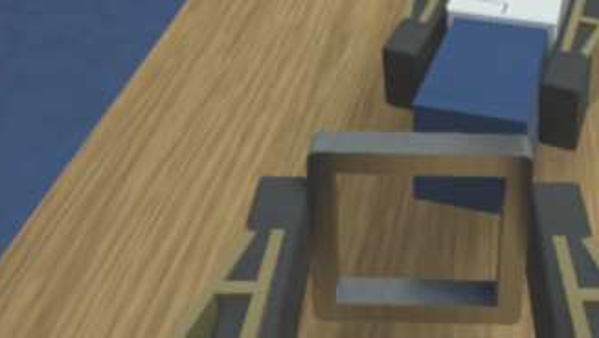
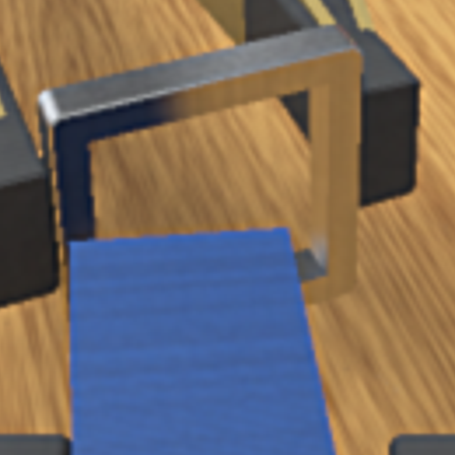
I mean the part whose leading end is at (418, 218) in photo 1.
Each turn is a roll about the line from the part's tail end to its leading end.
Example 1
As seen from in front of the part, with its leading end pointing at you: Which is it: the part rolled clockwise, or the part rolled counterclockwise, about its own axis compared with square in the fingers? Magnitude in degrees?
0°

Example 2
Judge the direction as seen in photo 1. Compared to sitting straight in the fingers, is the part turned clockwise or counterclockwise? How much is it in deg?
0°

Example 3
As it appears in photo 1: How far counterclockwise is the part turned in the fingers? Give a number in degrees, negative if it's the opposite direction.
0
